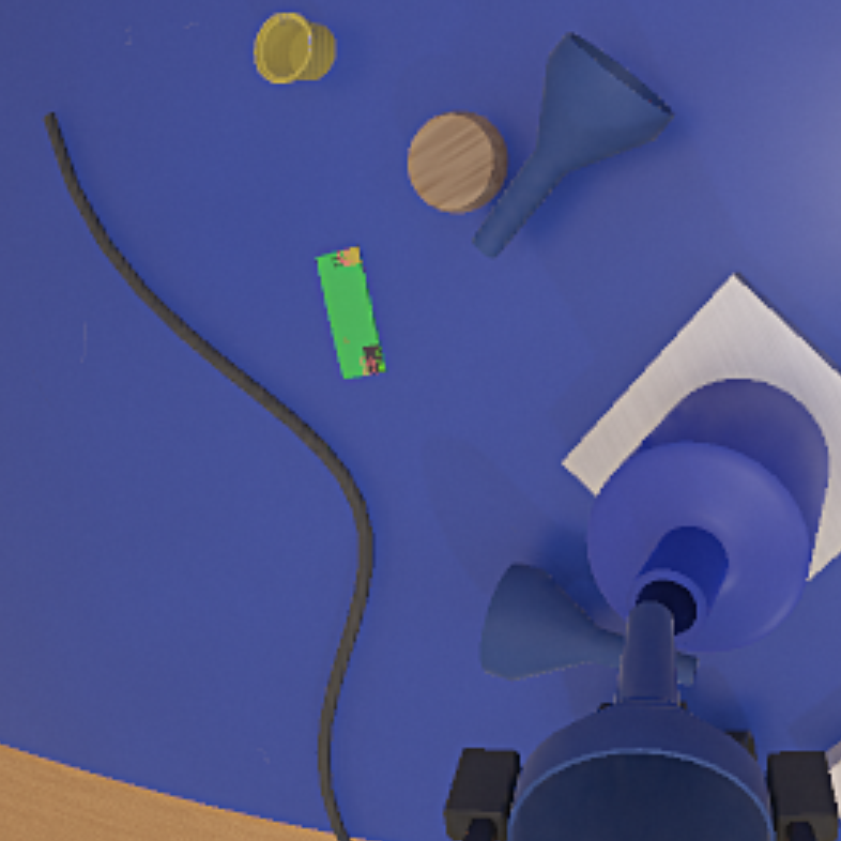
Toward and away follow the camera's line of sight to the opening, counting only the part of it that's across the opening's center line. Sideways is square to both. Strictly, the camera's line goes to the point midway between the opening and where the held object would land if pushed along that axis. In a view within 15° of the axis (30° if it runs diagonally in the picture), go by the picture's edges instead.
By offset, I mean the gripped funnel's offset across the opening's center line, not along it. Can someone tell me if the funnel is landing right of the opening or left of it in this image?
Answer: It's landing left of it.
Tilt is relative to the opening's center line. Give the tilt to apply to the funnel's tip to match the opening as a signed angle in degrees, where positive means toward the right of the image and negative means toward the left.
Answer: +13°
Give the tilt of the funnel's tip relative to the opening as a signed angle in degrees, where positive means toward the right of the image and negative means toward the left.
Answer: -13°
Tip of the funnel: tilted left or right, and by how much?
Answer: Left by 13°
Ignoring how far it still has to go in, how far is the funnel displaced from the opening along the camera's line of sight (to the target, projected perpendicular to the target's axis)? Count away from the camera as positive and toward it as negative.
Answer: +4 mm
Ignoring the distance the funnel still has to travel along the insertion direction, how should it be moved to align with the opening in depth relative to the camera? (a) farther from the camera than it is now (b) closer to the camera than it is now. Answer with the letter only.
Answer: b
